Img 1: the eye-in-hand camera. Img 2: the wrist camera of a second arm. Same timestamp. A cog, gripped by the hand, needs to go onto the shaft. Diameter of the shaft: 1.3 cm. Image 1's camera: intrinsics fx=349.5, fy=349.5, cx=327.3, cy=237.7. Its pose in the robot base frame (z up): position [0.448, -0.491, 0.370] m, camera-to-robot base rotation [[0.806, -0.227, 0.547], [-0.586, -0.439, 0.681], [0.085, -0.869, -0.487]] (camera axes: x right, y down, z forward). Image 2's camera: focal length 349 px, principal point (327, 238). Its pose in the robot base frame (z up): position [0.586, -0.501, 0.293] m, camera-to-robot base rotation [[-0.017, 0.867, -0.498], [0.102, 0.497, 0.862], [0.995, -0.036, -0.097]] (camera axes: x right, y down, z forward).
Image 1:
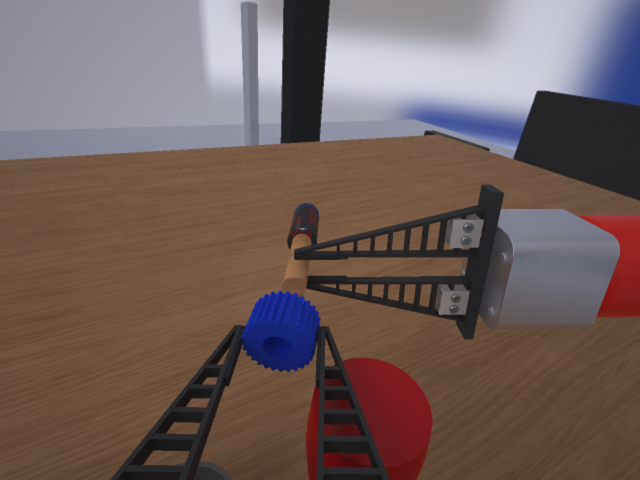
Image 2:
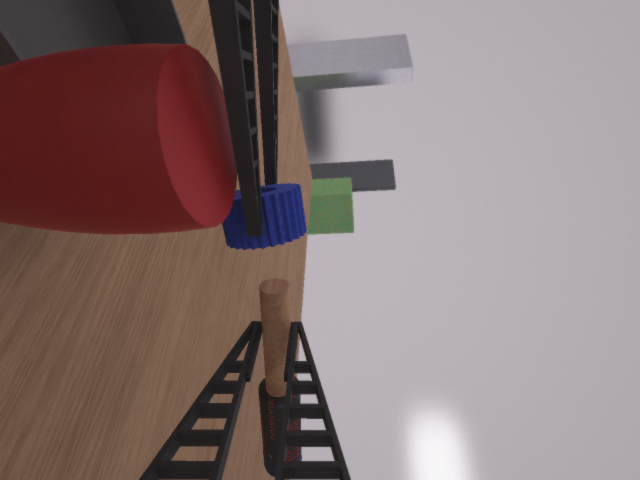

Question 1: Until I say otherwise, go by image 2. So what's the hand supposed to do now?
Swing the cog's rear end 7° right and 8° to the near side, pivoting on its leading end. Move the cog 2 mm right and 2 mm to the near side. Then push it straight on.
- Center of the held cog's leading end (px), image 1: (286, 316)
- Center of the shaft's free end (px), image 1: (294, 287)
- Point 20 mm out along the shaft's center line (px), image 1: (290, 310)
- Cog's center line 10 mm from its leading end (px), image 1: (282, 332)
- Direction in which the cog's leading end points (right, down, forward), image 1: [0.12, -0.53, 0.84]
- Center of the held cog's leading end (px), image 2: (267, 236)
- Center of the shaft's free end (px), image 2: (274, 285)
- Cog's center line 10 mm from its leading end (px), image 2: (263, 212)
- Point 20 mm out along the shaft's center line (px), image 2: (272, 243)
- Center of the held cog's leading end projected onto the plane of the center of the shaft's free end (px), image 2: (269, 283)
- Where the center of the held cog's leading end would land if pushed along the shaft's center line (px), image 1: (291, 291)
